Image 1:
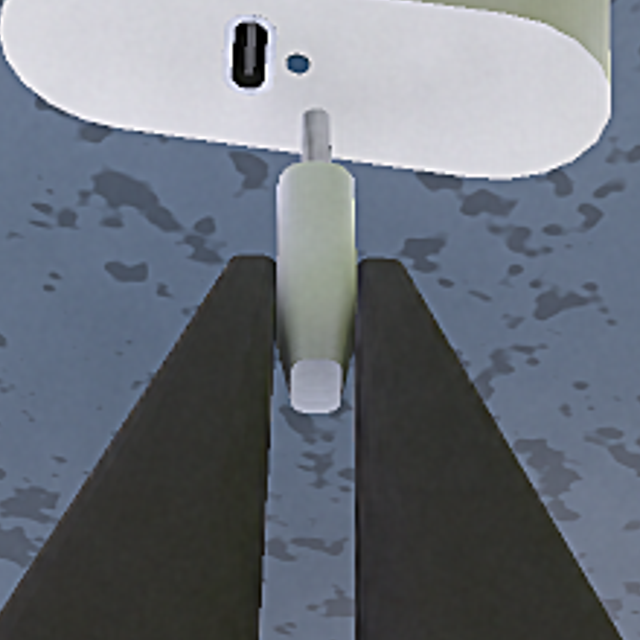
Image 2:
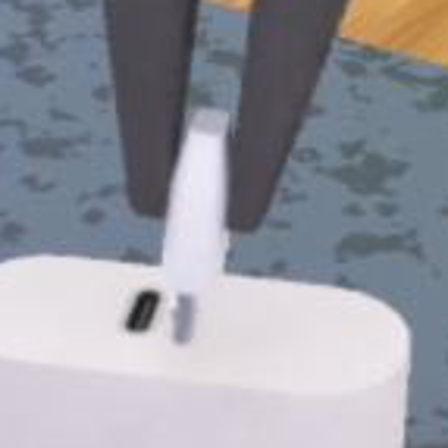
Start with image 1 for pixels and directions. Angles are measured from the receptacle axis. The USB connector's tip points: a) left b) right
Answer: a

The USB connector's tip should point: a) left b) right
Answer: b

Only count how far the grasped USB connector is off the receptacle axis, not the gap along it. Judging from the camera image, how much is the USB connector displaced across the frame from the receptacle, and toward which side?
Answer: 6.8 mm toward the right

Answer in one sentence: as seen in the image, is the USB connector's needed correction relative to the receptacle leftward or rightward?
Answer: Its needed correction is leftward.

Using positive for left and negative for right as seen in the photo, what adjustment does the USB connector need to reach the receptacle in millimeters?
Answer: +6.8 mm

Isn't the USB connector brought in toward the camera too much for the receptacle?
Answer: No

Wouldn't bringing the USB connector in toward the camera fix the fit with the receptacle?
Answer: Yes

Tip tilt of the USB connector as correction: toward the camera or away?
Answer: As correction, the tip should be tilted 6° toward the camera.

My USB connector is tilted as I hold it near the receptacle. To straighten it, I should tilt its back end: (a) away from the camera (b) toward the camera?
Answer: a

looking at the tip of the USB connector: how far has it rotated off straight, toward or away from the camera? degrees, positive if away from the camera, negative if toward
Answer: +6°
